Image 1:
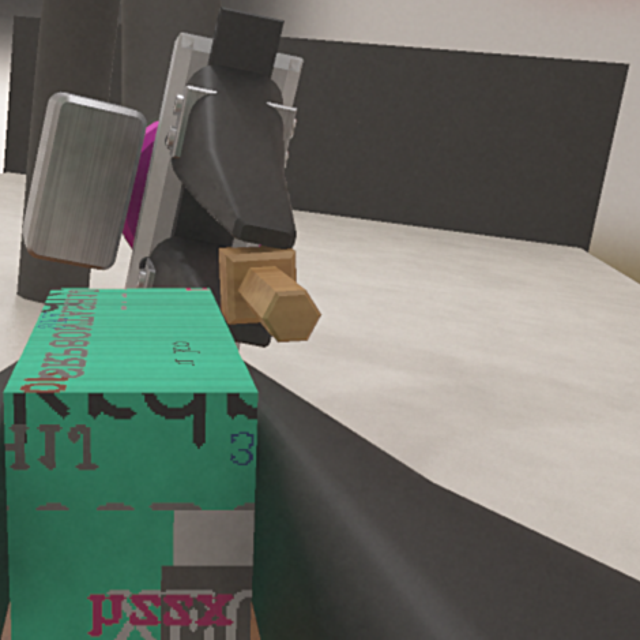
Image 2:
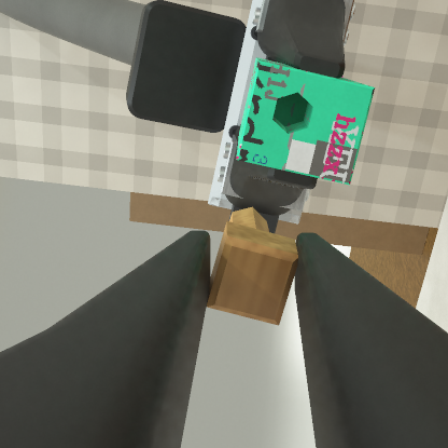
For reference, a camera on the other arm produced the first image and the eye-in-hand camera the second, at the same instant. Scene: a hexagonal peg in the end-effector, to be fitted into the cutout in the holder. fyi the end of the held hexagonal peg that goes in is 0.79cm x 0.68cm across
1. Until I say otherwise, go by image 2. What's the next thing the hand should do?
Roll the hexagonal peg 3 deg anticlockwise, as seen from its tail end. Shift the hexagonal peg 9 mm to the right and 21 mm toward the top of the picture. Then guide it straight in.
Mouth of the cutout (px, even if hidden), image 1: (118, 355)
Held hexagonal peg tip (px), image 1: (292, 317)
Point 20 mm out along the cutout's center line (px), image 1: (120, 319)
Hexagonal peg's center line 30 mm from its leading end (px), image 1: (255, 281)
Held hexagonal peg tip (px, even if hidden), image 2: (246, 225)
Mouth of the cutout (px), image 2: (292, 113)
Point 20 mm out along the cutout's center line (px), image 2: (300, 124)
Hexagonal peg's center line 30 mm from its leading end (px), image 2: (252, 275)
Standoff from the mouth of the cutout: 4 mm
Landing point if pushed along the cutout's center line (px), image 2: (246, 220)
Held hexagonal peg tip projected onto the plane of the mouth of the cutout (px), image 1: (298, 324)

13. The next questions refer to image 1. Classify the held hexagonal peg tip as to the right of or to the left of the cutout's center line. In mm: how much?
Right, 23 mm

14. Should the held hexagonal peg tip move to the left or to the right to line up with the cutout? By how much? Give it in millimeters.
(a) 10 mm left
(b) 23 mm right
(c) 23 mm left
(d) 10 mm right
c

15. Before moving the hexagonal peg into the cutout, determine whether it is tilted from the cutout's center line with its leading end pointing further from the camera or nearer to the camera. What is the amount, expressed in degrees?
Nearer, 1 deg
